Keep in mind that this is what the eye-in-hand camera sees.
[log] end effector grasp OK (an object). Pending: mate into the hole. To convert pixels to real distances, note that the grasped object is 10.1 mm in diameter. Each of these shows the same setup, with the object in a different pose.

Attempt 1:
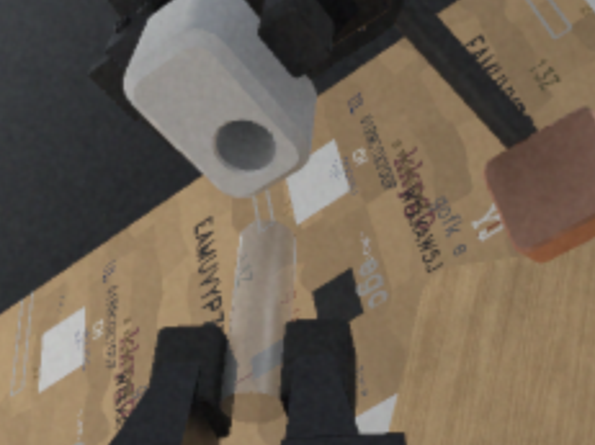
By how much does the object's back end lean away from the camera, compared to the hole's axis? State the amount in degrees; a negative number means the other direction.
10
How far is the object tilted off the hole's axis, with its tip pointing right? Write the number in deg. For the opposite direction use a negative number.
-3
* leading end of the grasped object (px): (269, 237)
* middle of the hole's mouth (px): (245, 147)
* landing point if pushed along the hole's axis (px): (283, 144)

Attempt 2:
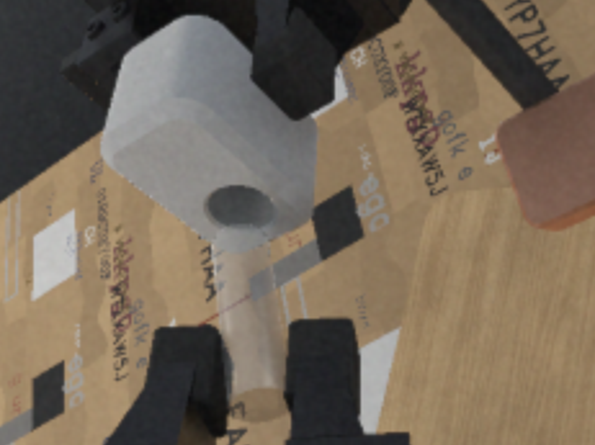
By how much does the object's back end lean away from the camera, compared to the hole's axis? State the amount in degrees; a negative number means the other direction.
-4
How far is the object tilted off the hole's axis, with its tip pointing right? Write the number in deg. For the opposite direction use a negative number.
-10
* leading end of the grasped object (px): (240, 241)
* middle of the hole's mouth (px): (241, 211)
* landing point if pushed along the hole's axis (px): (243, 213)

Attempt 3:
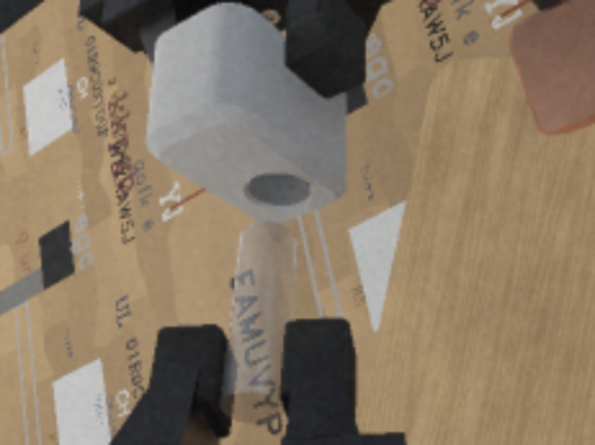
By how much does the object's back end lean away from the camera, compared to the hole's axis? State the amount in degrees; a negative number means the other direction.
-12
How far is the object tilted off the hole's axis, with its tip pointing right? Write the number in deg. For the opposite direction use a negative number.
2
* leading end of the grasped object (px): (269, 237)
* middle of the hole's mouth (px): (279, 192)
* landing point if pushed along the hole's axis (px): (271, 171)

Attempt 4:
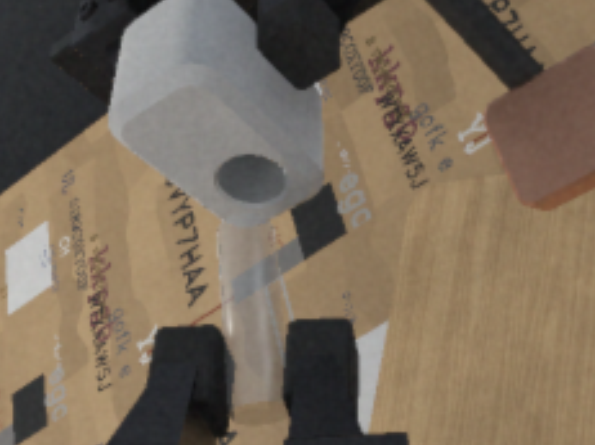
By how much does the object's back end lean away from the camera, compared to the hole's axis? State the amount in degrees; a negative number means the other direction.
8
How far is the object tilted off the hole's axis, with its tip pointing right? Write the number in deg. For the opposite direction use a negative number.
-6
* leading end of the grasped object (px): (245, 228)
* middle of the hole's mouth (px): (251, 182)
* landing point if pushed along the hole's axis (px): (247, 187)

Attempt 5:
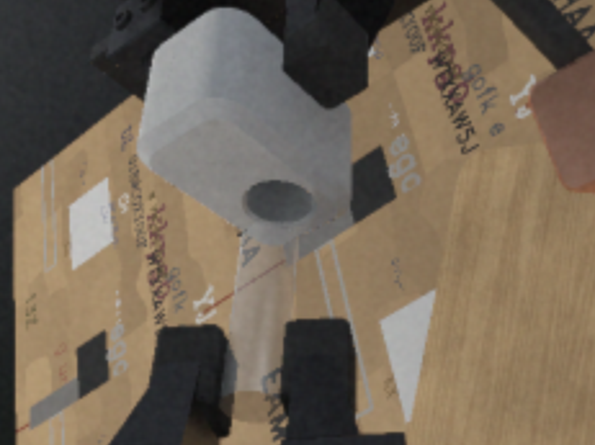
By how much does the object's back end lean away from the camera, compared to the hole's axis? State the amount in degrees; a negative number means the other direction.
-4
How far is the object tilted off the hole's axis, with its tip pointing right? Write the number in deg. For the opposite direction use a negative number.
2
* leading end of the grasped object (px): (270, 238)
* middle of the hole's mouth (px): (279, 205)
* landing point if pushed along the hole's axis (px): (272, 209)

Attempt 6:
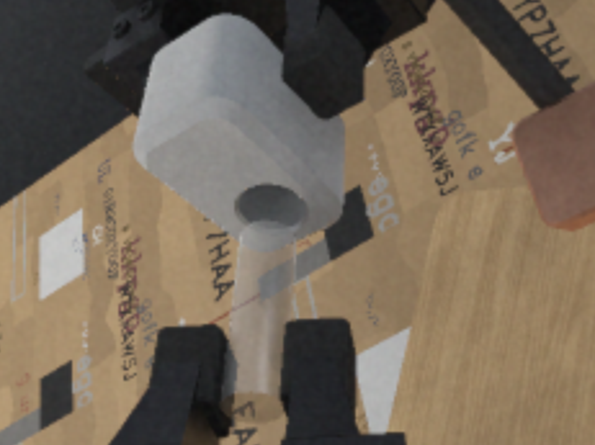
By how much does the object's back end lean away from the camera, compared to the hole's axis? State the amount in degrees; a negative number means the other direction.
0
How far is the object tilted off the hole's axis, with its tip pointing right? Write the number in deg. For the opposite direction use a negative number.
0
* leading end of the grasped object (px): (269, 237)
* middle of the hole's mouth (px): (271, 210)
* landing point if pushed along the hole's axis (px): (271, 210)

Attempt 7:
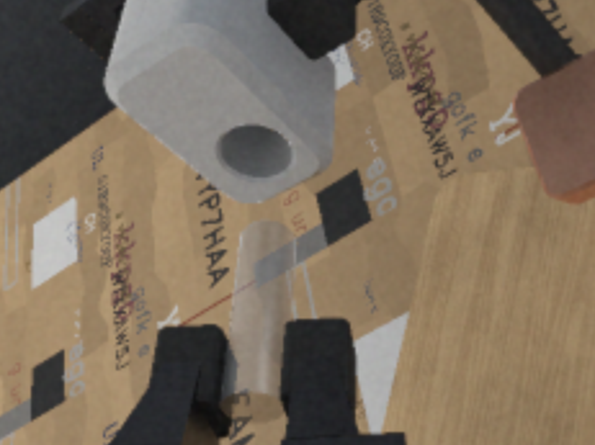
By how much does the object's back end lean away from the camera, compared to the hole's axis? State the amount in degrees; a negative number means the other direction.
0
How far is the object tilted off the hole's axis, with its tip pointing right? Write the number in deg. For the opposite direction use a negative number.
0
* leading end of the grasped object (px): (269, 237)
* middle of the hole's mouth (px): (255, 154)
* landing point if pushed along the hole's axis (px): (271, 209)

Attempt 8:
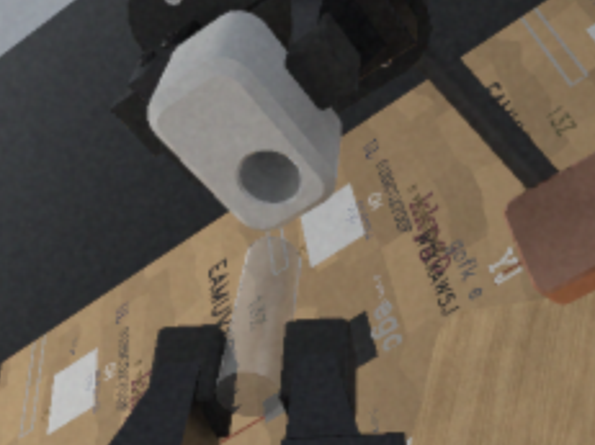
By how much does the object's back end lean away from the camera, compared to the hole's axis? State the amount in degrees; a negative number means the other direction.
0
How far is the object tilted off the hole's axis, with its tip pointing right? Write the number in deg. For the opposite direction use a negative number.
0
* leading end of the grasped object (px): (274, 256)
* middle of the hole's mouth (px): (270, 179)
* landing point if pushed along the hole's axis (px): (286, 194)
